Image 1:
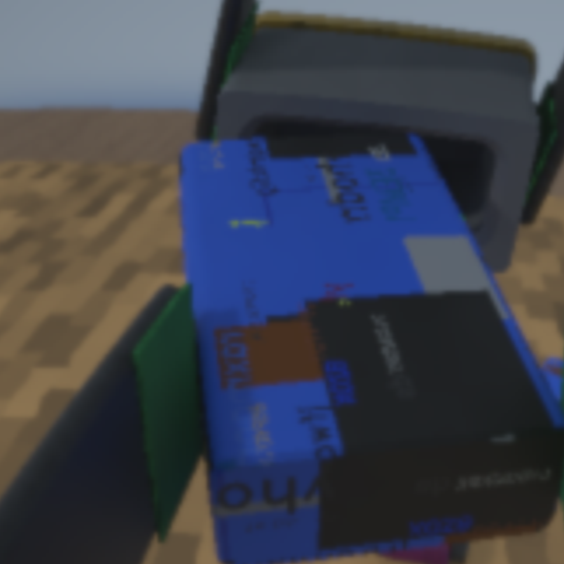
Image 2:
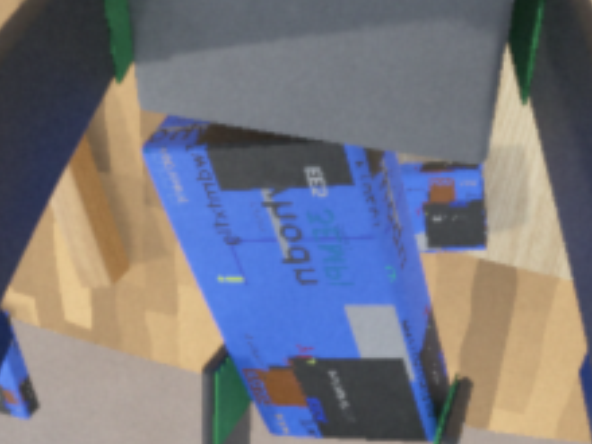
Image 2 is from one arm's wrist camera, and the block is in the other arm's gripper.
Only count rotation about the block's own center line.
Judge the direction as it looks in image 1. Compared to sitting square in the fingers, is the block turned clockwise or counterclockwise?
clockwise
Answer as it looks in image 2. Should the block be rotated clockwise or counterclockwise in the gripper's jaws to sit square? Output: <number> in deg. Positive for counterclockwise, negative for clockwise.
-5.0
